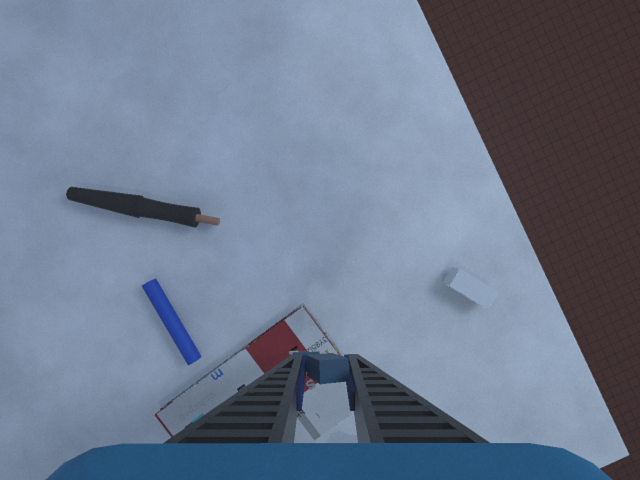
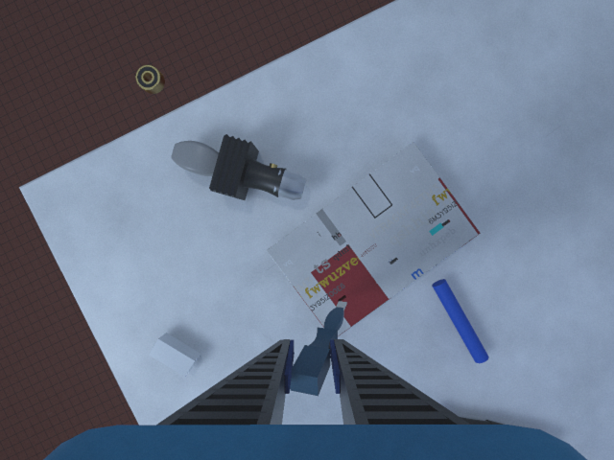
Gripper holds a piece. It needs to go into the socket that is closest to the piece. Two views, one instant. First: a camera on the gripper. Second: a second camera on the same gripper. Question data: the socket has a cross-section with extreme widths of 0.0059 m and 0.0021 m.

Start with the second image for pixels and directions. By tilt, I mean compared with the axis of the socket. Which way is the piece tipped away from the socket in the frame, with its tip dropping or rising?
rising
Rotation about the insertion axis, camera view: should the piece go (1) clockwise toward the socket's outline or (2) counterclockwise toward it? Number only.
2
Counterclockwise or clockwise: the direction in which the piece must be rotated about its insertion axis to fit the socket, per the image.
counterclockwise
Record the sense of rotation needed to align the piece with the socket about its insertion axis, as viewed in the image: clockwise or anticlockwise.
anticlockwise
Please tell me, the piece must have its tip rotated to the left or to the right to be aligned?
To the left.
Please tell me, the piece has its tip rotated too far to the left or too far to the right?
Too far to the right.
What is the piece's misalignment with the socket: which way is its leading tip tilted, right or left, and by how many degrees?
Right, 18 degrees
